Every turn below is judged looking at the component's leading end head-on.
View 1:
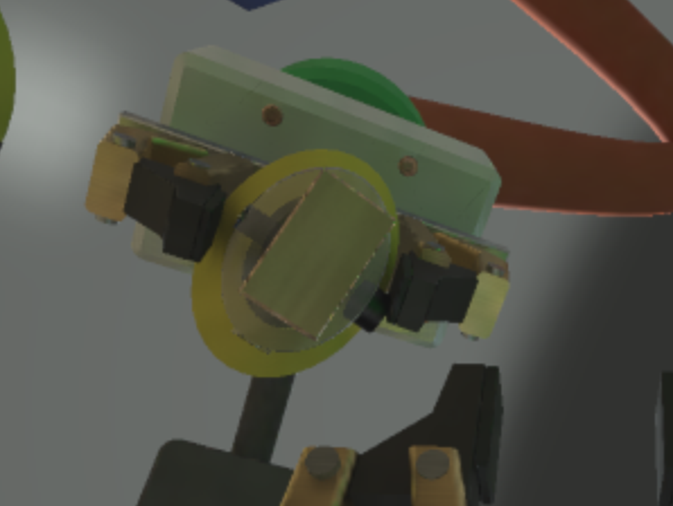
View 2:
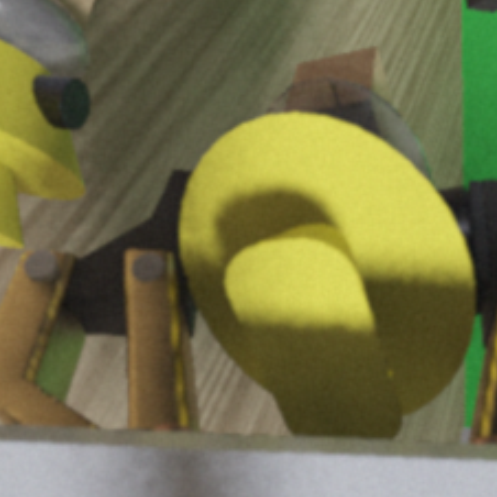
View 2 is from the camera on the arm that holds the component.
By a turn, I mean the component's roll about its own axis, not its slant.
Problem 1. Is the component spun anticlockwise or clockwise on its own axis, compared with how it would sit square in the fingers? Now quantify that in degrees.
Clockwise, 16 deg

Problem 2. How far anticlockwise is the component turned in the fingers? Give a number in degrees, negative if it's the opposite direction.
-16
